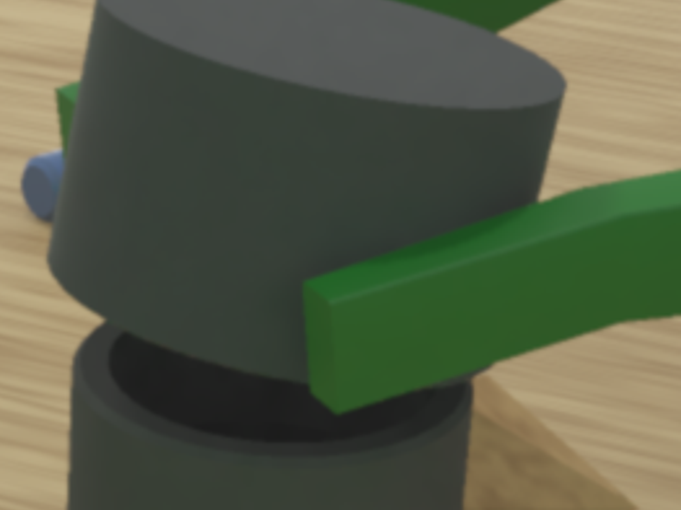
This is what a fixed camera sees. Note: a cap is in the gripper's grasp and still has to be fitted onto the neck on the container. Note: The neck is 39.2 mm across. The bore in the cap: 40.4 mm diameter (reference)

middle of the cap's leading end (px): [272, 300]
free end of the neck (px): [272, 366]
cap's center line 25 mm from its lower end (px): [326, 52]
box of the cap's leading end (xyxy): [46, 221, 500, 390]
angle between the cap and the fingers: 70.7 degrees
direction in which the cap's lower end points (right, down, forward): [-0.17, 0.94, 0.31]
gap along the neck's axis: 7.2 mm
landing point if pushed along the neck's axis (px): [268, 367]
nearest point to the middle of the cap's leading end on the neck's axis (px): [276, 299]

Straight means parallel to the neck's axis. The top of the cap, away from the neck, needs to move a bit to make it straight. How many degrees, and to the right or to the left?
8.2° to the left

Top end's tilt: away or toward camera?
away

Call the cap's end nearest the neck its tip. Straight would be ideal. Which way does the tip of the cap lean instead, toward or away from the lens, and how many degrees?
Toward the lens, 6.5°
